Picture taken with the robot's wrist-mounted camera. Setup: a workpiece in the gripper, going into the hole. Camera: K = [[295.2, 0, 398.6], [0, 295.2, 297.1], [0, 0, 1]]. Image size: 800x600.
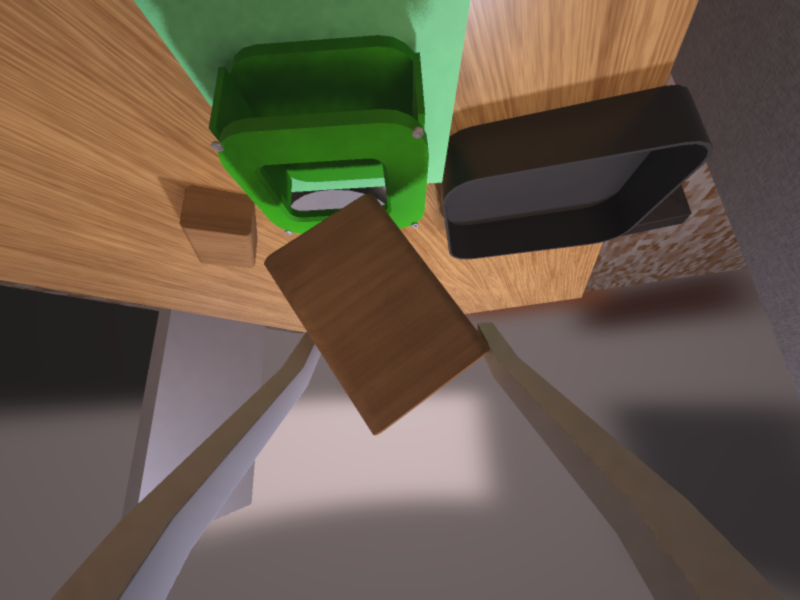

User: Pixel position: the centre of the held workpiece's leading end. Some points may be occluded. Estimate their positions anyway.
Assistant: (329, 243)

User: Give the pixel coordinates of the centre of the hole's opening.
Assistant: (330, 195)

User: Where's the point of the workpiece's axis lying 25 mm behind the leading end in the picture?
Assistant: (356, 282)

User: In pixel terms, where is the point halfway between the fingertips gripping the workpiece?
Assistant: (399, 335)

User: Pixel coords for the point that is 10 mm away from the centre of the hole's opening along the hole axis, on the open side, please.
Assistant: (330, 211)

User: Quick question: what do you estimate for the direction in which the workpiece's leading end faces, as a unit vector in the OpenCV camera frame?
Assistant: [-0.58, -0.80, 0.17]

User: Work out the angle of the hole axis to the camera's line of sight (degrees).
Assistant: 55

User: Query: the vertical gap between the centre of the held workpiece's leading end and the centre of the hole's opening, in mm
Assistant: 28.3

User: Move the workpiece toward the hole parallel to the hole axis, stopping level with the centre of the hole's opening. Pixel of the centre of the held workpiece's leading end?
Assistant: (330, 195)

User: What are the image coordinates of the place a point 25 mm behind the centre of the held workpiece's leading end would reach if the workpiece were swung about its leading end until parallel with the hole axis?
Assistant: (328, 290)

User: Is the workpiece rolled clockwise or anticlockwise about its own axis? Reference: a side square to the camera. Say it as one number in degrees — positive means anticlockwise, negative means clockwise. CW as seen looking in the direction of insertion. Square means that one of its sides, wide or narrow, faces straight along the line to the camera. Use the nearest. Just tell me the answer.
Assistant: -1

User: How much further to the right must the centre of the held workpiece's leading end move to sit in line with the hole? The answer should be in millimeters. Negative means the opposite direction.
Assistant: 0.1

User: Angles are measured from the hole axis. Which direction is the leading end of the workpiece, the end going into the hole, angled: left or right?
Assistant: left

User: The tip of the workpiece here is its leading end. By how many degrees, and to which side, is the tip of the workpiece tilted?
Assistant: 32° to the left

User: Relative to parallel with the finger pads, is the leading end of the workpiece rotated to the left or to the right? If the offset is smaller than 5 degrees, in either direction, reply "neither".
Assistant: Left

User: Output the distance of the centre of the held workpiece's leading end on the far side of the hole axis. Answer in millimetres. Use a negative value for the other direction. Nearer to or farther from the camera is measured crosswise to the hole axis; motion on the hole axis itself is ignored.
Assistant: 0.1

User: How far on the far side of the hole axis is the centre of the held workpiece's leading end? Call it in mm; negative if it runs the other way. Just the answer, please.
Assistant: 0.1
